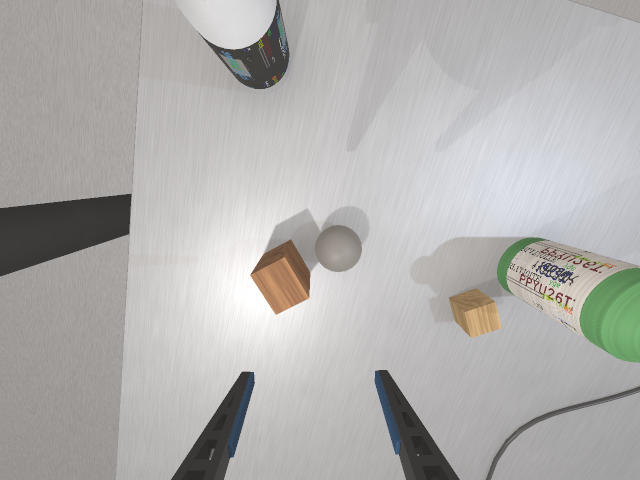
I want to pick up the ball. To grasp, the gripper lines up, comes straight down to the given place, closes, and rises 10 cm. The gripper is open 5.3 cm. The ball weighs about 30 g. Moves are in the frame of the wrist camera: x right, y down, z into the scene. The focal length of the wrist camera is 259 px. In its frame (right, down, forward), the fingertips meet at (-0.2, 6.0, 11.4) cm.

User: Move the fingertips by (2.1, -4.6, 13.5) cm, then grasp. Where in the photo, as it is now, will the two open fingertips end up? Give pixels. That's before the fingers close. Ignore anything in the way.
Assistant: (311, 255) and (366, 254)

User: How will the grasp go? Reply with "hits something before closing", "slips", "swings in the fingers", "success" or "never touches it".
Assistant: success

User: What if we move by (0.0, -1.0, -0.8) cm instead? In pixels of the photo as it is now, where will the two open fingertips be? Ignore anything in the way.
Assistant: (249, 363) and (379, 362)
